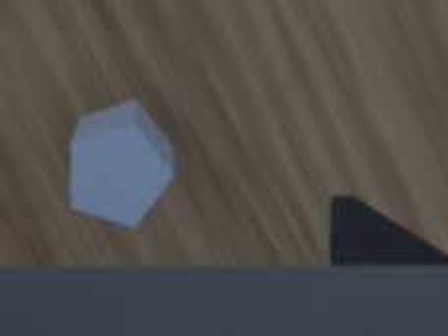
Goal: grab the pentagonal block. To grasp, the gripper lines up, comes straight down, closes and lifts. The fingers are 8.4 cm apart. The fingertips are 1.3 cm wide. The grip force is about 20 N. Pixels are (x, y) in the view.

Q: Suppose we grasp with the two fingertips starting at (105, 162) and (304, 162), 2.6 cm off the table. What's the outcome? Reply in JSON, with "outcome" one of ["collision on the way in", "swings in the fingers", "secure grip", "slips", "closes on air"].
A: {"outcome": "collision on the way in"}
